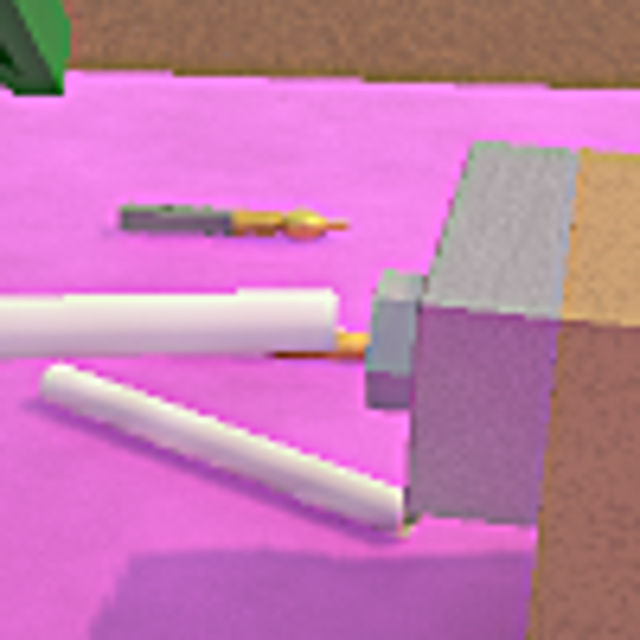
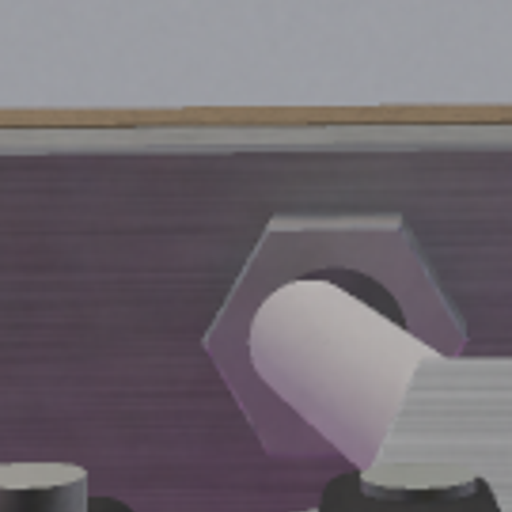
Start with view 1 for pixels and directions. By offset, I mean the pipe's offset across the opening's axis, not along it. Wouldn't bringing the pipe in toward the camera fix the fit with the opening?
Yes
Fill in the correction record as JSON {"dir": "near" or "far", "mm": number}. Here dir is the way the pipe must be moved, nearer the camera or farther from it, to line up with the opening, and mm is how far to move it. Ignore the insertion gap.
{"dir": "near", "mm": 1}
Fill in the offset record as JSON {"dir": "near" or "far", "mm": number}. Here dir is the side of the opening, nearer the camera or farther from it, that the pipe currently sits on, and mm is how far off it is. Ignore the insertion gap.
{"dir": "far", "mm": 1}
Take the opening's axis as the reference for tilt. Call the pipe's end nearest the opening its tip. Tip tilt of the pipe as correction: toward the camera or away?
As correction, the tip should be tilted 13° toward the camera.
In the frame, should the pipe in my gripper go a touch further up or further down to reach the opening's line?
down
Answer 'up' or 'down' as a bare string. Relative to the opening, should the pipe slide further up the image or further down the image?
down
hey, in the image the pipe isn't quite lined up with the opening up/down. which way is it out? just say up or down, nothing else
up
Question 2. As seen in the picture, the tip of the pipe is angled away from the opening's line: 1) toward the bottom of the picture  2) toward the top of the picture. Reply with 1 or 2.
2
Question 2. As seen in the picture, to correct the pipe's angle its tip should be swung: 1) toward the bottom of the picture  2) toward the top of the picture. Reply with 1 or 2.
1
